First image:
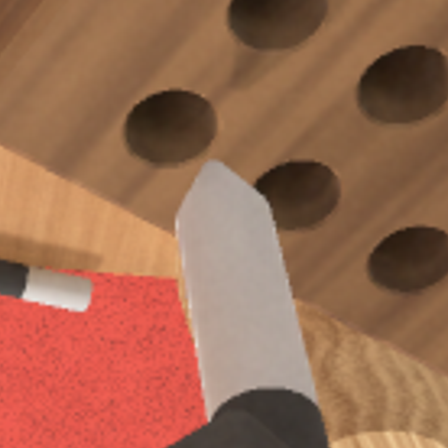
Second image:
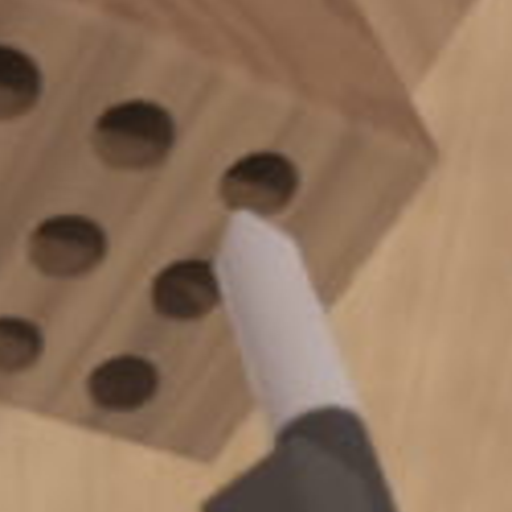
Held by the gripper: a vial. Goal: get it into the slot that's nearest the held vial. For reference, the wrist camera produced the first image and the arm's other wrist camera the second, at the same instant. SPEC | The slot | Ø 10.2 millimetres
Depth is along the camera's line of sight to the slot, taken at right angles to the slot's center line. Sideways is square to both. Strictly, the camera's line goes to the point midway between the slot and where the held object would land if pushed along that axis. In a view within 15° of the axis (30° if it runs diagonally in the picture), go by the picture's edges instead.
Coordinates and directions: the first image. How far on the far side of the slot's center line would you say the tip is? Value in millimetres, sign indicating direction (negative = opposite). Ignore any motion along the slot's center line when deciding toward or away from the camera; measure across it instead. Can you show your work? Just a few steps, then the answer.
The first image: tip at (212, 169), slot at (171, 129)
The second image: tip at (240, 218), slot at (259, 187)
Let g be the gap along the axis, d the offset away from the first image's camera, and s the offset to the right in the first image
s ≈ 3.3 mm
In the first image it looks 5.1 mm out along the axis: 0.6 g + 0.8 d - 0.01 s = 5.1
In the second image it looks 2.7 mm out along the axis: 0.61 g - 0.79 d + 0.04 s = 2.7
Solving: g = 6.4 mm, d = 1.7 mm
Final answer: 1.7
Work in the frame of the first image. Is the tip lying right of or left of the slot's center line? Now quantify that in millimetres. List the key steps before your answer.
Tip at (212, 169), slot at (171, 129)
Gap along the axis ≈ 6.4 mm
Pushed straight in, it lands at (203, 134)
Its miss has a component of 30.2 px right
Scale that way ≈ 9.22 px/mm
Offset = 30.2 / 9.22 = 3.3 mm
Final answer: 3.3 mm right
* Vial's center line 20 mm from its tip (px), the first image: (238, 294)
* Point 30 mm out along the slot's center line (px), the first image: (214, 314)
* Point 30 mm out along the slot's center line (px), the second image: (313, 351)
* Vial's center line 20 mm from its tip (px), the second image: (280, 327)
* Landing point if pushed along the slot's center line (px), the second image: (230, 187)
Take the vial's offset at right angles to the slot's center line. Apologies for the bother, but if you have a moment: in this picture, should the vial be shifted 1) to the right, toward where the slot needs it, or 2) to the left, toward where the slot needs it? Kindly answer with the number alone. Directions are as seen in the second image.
1
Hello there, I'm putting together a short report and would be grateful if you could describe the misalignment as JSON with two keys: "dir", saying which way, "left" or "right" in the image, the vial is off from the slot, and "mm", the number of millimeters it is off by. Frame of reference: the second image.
{"dir": "left", "mm": 3.4}
